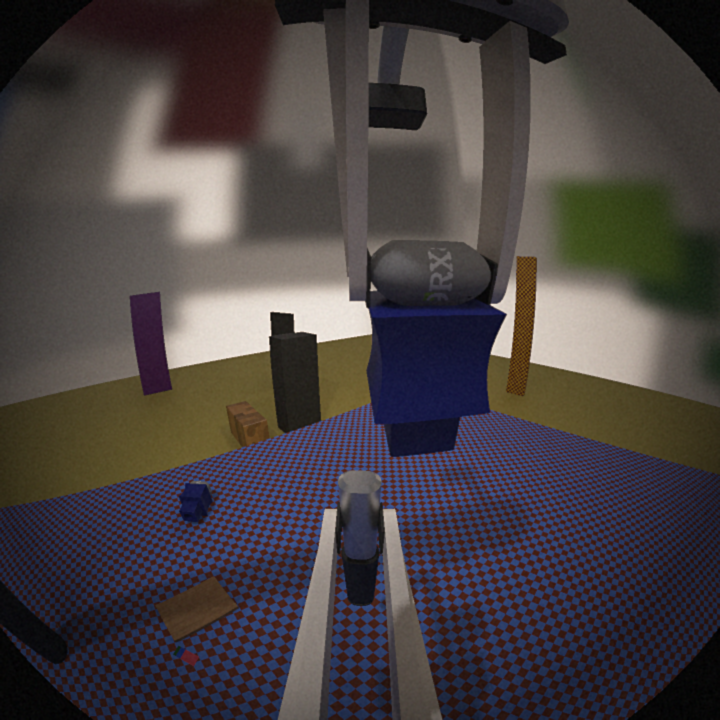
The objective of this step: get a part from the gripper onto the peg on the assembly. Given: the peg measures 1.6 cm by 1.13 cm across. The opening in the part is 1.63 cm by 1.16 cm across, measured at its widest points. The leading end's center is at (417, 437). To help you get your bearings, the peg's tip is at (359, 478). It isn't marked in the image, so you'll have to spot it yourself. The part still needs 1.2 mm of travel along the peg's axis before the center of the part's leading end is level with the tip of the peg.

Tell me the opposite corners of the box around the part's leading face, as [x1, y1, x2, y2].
[383, 419, 455, 458]
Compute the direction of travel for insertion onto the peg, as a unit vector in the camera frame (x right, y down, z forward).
[0.00, 0.91, 0.41]
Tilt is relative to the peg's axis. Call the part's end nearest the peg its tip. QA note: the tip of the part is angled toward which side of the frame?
Right
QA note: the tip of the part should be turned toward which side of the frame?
Left
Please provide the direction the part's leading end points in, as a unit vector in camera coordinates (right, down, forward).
[0.04, 0.91, 0.41]
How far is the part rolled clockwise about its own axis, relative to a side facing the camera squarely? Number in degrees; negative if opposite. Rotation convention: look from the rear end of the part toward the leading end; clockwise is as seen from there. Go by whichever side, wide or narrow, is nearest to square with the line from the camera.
-16
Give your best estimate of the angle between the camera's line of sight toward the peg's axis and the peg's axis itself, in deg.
42
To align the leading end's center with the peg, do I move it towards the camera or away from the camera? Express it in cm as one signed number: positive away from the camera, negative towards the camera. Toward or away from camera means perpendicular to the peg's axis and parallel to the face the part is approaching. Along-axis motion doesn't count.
-2.47
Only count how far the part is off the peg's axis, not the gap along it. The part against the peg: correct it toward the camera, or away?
toward the camera
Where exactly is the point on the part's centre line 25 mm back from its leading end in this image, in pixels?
(422, 386)
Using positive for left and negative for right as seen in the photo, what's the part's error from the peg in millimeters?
-21.3 mm
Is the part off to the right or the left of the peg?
It's off to the right.
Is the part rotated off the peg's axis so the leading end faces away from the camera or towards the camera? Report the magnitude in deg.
0°
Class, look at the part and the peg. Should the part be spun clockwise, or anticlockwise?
clockwise
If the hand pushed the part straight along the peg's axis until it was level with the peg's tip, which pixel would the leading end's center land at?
(417, 439)
